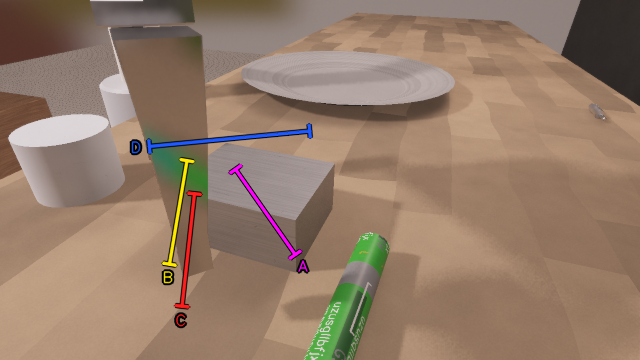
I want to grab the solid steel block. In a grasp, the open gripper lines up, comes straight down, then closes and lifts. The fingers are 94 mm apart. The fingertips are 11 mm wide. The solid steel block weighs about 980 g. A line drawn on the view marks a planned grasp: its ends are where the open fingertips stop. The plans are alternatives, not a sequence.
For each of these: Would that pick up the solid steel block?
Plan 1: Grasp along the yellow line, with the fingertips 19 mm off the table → No
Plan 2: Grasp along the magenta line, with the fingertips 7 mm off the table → No
